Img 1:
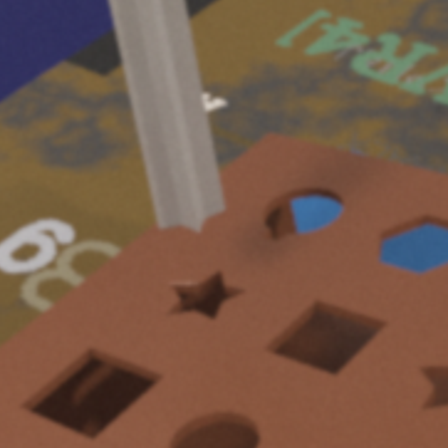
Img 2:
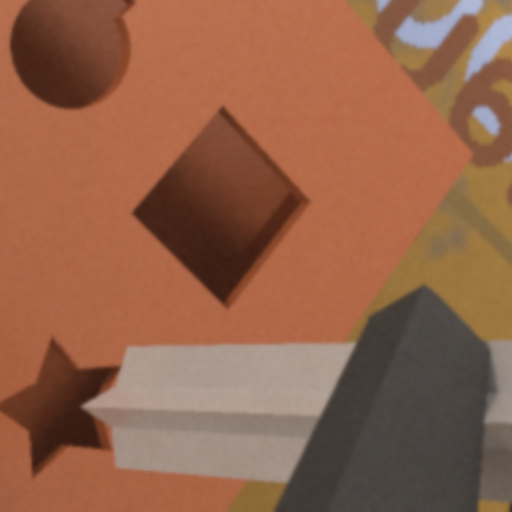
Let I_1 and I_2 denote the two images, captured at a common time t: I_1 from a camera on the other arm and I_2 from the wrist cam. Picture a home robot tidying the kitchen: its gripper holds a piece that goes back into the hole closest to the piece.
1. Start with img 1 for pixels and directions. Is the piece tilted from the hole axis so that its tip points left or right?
Left

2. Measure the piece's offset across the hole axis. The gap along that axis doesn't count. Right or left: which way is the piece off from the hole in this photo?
It's off to the right.

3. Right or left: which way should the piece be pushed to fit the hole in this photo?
It should be pushed to the left.

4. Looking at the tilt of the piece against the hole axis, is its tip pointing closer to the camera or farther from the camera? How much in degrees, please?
2° farther

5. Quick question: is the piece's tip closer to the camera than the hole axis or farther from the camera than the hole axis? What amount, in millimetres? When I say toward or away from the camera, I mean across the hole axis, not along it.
1.0 mm closer

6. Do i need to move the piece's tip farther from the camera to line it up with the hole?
Yes
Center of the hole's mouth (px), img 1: [203, 295]
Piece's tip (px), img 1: [190, 215]
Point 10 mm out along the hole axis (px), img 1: [190, 241]
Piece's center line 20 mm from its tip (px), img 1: [166, 101]
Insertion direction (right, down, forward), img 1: [0.21, 0.88, 0.42]
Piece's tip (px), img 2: [137, 406]
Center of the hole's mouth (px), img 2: [64, 407]
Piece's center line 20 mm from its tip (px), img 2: [259, 410]
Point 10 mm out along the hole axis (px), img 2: [117, 412]
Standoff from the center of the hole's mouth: 15.1 mm
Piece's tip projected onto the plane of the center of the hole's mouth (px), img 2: [54, 399]
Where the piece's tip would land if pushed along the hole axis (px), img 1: [210, 297]
